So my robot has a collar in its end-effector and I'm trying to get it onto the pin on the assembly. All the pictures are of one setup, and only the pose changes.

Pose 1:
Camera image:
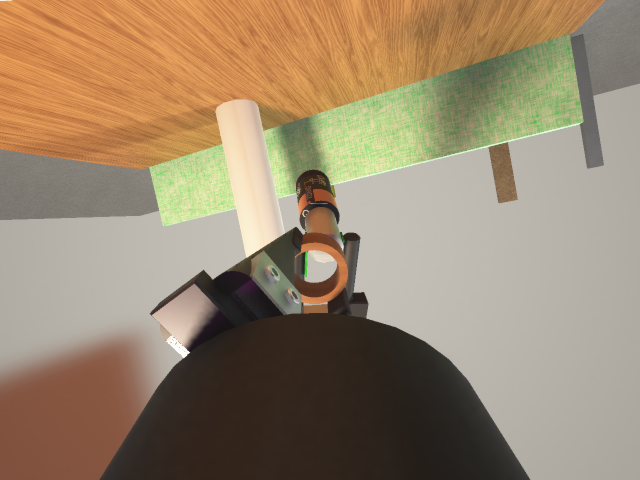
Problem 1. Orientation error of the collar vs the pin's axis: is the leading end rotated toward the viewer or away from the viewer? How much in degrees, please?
17.0 deg away
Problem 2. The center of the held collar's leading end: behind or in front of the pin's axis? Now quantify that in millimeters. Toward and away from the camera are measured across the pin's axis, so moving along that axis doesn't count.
5.6 mm in front
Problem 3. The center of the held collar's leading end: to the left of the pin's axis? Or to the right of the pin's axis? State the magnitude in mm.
8.6 mm left
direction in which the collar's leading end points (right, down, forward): [0.00, -0.32, 0.95]

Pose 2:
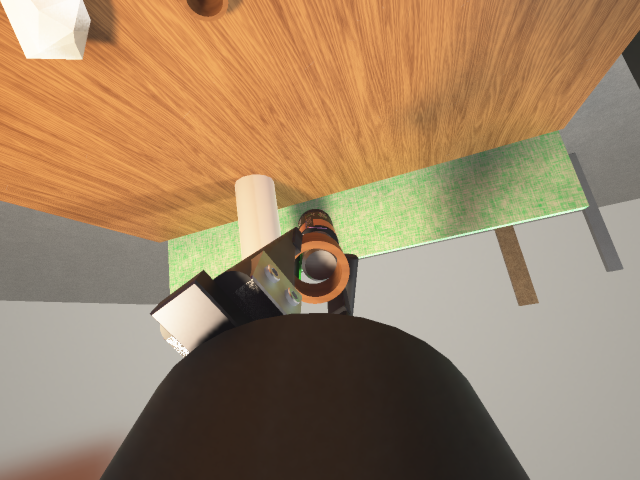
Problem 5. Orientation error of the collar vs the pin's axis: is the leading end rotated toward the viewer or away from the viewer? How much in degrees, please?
1.3 deg away
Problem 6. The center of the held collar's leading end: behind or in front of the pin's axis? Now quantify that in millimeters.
3.3 mm in front
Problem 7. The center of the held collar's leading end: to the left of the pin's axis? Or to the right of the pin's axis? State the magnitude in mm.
4.0 mm left
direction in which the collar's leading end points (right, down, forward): [-0.08, -0.27, 0.96]

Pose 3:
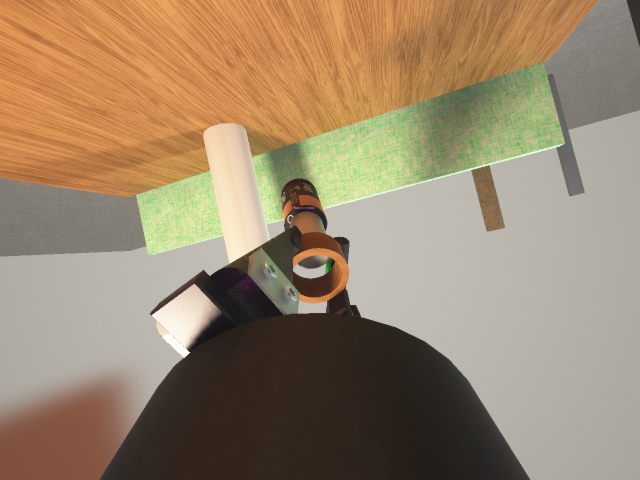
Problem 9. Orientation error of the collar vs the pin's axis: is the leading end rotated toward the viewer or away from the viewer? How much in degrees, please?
0.0 deg
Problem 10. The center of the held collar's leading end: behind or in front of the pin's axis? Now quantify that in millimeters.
2.9 mm behind
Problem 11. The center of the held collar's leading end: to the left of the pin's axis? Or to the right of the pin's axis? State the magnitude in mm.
0.7 mm left
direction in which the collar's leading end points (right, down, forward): [-0.12, -0.48, 0.87]

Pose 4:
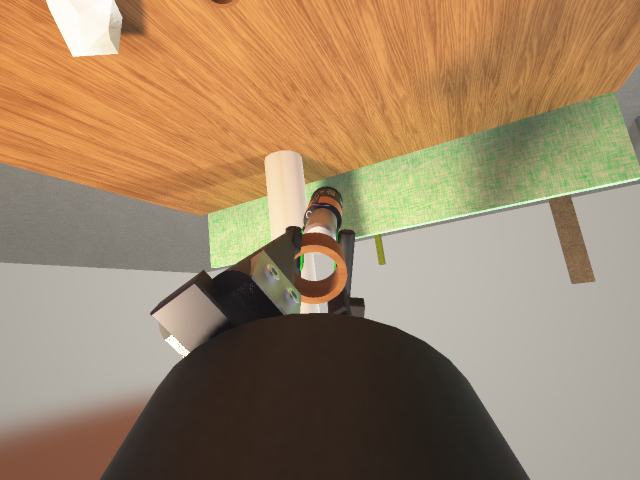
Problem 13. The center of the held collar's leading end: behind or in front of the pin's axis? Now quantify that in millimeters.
2.5 mm behind
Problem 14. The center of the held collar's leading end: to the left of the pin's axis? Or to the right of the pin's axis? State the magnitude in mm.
0.2 mm left
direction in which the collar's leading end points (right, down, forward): [0.01, -0.39, 0.92]

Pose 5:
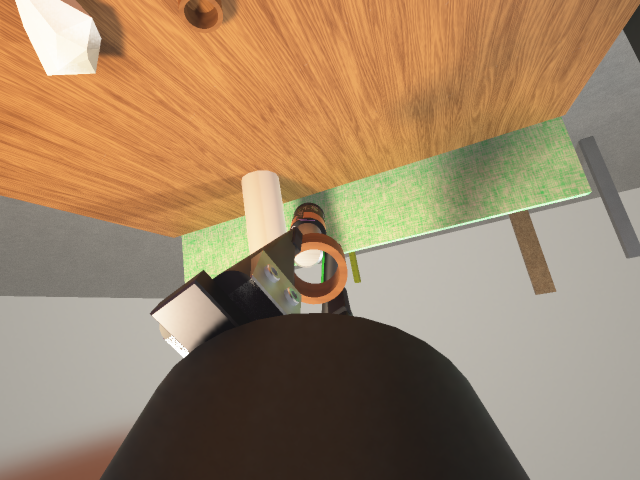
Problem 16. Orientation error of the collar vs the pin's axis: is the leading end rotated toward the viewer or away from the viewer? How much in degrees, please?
1.9 deg away
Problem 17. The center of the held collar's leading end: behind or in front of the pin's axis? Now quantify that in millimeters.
4.7 mm in front
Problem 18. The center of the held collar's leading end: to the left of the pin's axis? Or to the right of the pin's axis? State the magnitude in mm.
5.7 mm right
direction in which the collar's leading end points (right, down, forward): [0.02, -0.29, 0.96]

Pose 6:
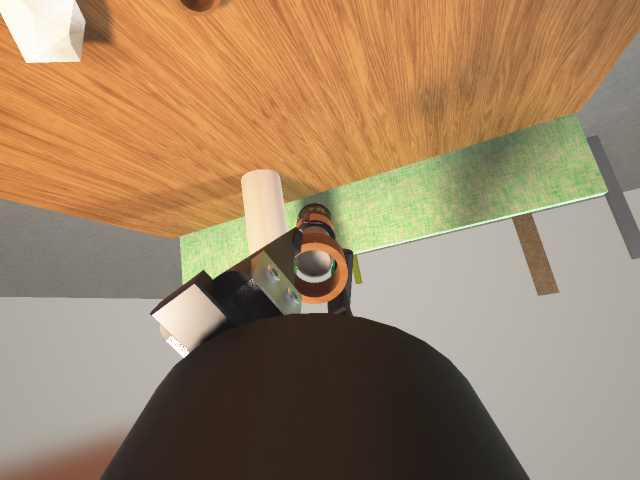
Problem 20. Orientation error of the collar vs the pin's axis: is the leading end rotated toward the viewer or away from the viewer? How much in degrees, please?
0.0 deg
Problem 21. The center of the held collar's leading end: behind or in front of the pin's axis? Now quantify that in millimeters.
0.0 mm
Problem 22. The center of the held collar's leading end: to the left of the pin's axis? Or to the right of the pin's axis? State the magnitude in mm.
0.0 mm
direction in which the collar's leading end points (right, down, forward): [0.00, -0.32, 0.95]

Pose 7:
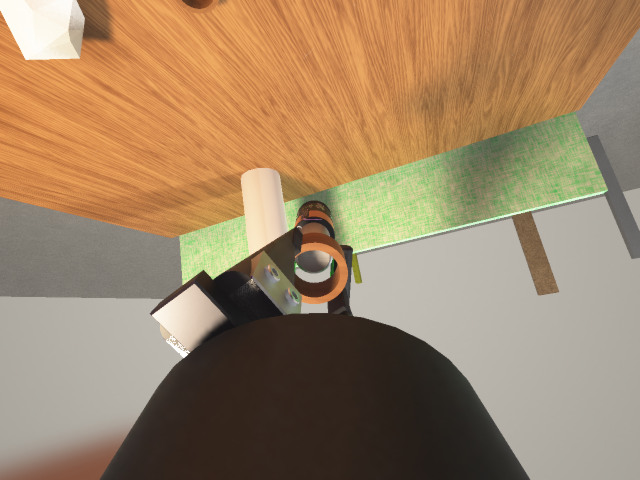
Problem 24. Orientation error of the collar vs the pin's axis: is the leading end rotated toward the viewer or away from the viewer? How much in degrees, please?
0.0 deg
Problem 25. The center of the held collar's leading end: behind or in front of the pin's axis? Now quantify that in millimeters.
2.3 mm behind
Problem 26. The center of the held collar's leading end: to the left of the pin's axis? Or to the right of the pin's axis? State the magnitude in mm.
0.5 mm right
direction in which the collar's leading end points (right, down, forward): [0.00, -0.32, 0.95]

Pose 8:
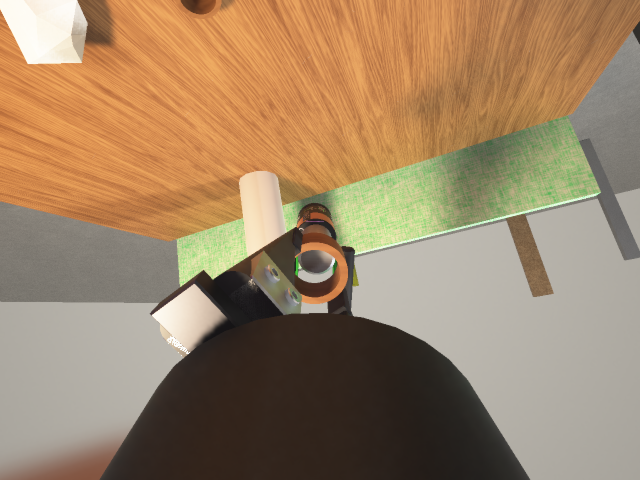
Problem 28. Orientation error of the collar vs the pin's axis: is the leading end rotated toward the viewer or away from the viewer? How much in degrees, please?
0.0 deg
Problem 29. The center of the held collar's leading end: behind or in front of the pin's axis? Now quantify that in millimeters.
0.6 mm behind
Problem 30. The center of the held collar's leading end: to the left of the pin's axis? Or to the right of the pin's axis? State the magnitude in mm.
1.5 mm left
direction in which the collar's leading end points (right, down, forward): [-0.01, -0.31, 0.95]
